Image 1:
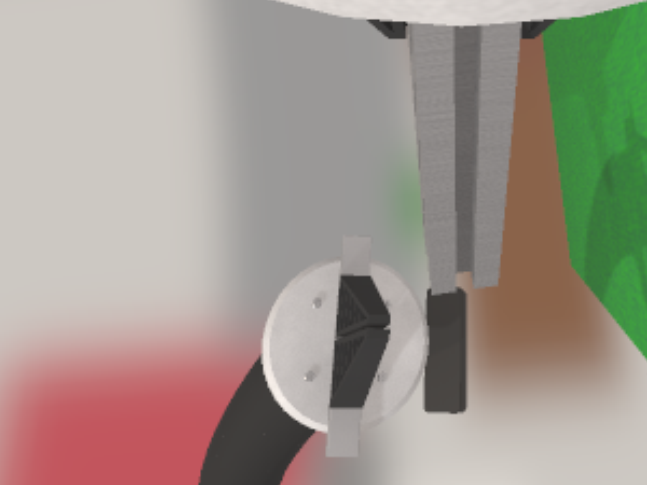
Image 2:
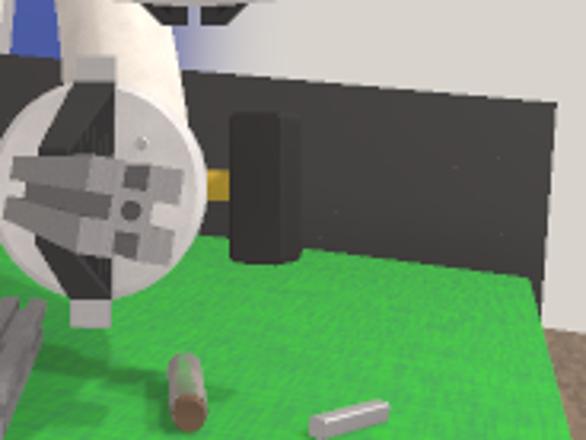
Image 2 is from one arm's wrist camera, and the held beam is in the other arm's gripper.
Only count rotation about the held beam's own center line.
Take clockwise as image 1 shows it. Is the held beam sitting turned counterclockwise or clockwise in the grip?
counterclockwise
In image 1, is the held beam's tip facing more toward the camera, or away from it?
away
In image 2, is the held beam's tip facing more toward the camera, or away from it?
toward
